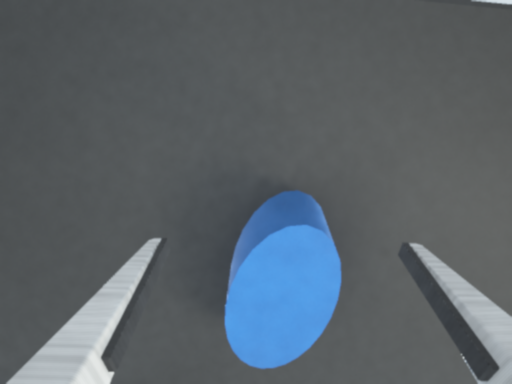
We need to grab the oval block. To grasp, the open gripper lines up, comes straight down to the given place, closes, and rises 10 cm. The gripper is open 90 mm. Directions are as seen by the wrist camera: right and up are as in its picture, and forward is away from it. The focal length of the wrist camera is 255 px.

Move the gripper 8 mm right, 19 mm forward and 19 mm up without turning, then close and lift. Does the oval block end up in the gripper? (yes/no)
no

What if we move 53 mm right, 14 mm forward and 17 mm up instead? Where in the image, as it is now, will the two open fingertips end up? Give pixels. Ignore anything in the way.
[298, 200] and [501, 203]

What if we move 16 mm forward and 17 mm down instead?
[181, 273] and [379, 277]

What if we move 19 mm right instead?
[217, 243] and [447, 248]

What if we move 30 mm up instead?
[168, 168] and [398, 171]
